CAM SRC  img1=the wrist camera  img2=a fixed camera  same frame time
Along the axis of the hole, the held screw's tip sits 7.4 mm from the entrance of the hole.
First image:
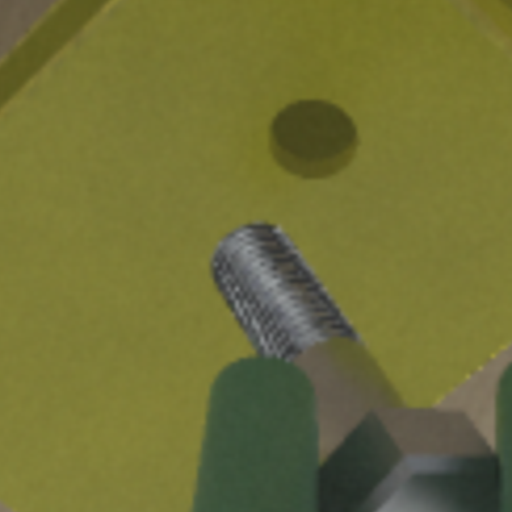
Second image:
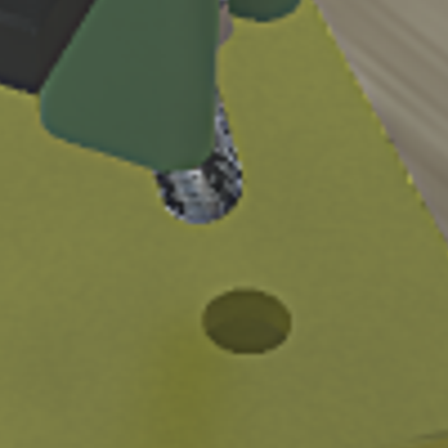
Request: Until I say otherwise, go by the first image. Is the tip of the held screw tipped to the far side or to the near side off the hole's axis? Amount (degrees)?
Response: far side, 3°

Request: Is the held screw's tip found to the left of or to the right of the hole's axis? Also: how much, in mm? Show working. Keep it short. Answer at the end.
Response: Tip at x=251, y=259, hole at x=313, y=139
Gap along the axis ≈ 7.4 mm
Pushed straight in, it lands at x=258, y=207
Its miss has a component of 47.1 px left
Scale that way ≈ 14.37 px/mm
Offset = 47.1 / 14.37 = 3.3 mm
Answer: left, 3.3 mm

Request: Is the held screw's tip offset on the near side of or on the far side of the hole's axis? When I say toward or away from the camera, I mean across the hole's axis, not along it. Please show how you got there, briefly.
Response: The first image: tip at x=251, y=259, hole at x=313, y=139
The second image: tip at x=202, y=186, hole at x=246, y=321
Let g be the gap along the axis, d the offset away from the first image's camera, and s the offset to the right in the first image
s ≈ -3.3 mm
In the first image it looks 8.4 mm out along the axis: 0.44 g + 0.9 d + 0.03 s = 8.4
In the second image it looks 9.2 mm out along the axis: 0.68 g + 0.36 d - 0.64 s = 9.2
Solving: g = 7.3 mm, d = 5.9 mm
Answer: far side

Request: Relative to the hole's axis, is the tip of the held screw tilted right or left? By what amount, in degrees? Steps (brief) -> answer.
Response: Tip at x=251, y=259
20 mm back along its center line: x=356, y=420
If it were straight, that would be at x=227, y=437
The difference has a component of 126.6 px right
At about 17.69 px/mm, that's 126.6 / 17.69 = 7.2 mm
Its back end leans asin(7.2 / 20) = 21° that way, so its tip points left
Answer: left, 21°

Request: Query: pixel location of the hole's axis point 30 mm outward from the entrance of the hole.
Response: x=293, y=385

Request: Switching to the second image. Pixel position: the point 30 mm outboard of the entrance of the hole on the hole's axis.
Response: x=258, y=14

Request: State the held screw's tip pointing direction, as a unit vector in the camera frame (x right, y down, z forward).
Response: [0.20, 0.47, 0.86]

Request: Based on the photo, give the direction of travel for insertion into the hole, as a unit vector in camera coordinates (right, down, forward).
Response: [0.04, 0.74, 0.67]

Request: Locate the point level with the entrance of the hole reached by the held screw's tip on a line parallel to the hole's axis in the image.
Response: x=199, y=259

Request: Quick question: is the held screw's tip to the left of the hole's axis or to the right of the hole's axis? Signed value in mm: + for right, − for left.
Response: -3.4

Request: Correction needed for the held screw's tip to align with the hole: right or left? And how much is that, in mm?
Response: right, 3.4 mm
